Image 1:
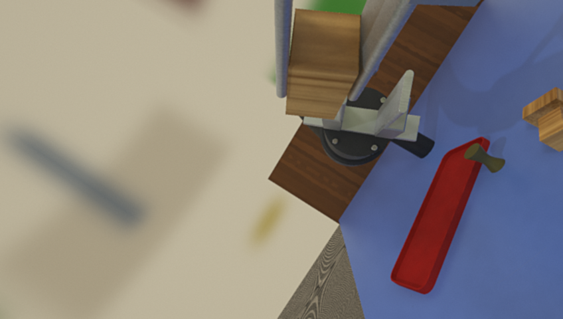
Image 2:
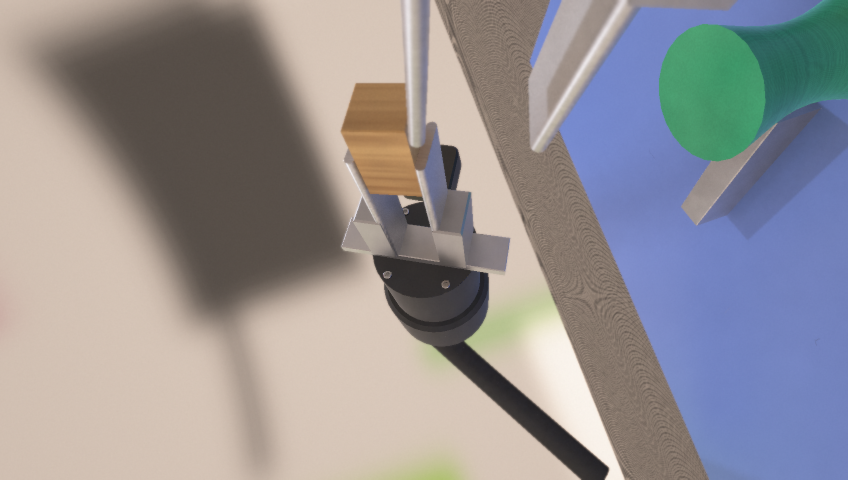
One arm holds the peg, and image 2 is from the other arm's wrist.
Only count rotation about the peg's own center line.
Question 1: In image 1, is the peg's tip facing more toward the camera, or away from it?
away

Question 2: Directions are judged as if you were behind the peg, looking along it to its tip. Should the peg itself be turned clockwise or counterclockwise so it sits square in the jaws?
counterclockwise
